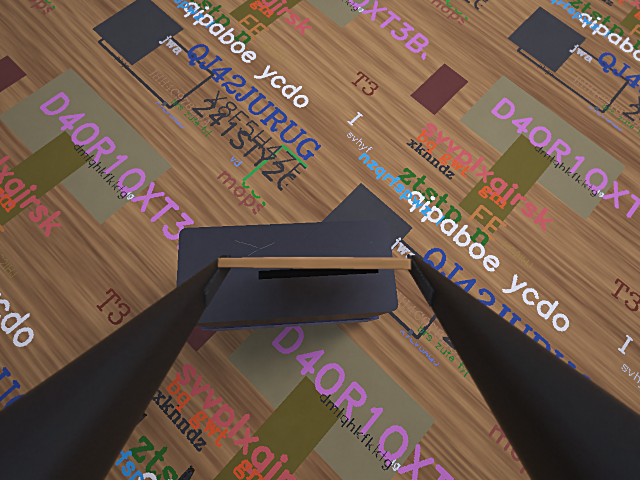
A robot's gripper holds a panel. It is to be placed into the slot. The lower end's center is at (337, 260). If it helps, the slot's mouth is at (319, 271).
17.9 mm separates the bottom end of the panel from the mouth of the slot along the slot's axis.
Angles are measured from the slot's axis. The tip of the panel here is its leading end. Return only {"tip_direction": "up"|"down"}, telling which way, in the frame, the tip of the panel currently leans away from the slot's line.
{"tip_direction": "up"}
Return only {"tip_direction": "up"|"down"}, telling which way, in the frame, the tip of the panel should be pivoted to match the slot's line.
{"tip_direction": "down"}
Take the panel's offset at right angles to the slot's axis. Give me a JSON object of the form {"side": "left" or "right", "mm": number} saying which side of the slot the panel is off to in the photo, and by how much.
{"side": "right", "mm": 7.8}
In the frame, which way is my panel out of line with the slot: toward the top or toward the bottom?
top
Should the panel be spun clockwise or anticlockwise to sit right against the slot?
anticlockwise
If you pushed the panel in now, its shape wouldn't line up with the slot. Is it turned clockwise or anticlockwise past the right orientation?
It's turned clockwise past it.
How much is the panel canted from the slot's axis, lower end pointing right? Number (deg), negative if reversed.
14.5
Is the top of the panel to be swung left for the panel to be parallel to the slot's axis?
no
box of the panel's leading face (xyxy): [275, 256, 403, 263]
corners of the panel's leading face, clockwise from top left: (275, 256), (403, 257), (403, 263), (275, 263)
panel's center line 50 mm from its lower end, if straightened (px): (352, 228)
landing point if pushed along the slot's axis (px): (333, 267)
